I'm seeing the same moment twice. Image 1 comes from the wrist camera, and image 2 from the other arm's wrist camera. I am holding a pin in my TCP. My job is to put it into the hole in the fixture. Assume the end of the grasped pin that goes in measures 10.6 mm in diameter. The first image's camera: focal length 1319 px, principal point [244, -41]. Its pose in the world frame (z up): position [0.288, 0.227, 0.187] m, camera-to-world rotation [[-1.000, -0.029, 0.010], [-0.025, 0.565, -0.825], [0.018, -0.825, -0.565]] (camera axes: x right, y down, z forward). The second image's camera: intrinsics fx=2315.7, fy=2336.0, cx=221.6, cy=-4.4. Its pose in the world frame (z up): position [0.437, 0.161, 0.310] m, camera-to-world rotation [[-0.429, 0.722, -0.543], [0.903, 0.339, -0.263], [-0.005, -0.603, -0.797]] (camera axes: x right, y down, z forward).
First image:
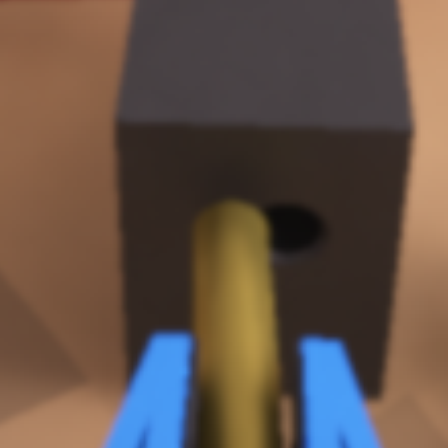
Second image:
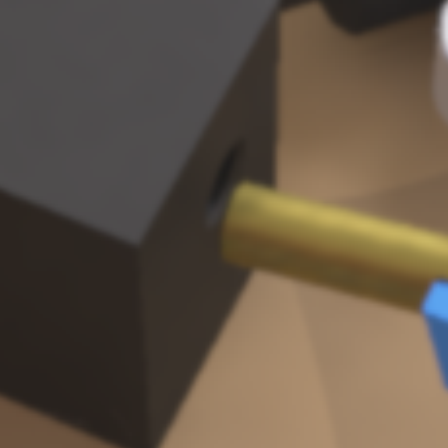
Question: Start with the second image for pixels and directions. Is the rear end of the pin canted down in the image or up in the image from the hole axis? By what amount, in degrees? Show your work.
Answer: Tip at [233, 221]
20 mm back along its center line: [375, 259]
If it were straight, that would be at [371, 277]
The difference has a component of 18.2 px up in the image
At about 7.76 px/mm, that's 18.2 / 7.76 = 2.3 mm
Its rear end leans asin(2.3 / 20) = 7° that way, so its tip points down in the image
So: Up, 7°
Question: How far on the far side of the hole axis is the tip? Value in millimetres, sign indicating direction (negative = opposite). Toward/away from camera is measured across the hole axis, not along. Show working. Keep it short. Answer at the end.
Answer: The second image: tip at [233, 221], hole at [226, 182]
The first image: tip at [229, 229], hole at [286, 234]
Let g be the gap along the axis, d the offset away from the second image's camera, and s the offset downward in the second image
s ≈ 4.5 mm
In the second image it looks 2.8 mm out along the axis: 0.97 g + 0.23 d = 2.8
In the first image it looks -8.3 mm across the axis (right is positive): 0.46 d - 0.89 s = -8.3
Solving: g = 5.1 mm, d = -9.3 mm
So: -9.3
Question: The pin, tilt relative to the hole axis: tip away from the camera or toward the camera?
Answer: Away
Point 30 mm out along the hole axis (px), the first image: [286, 401]
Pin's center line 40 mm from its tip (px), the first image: [240, 444]
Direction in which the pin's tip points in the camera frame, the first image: [-0.04, -0.46, 0.89]
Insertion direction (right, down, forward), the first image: [0.02, -0.56, 0.83]
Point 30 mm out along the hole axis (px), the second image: [428, 263]
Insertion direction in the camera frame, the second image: [-0.90, -0.34, 0.26]
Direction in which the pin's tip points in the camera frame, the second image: [-0.92, -0.21, 0.33]
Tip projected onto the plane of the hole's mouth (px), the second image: [198, 207]
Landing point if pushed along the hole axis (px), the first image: [230, 204]
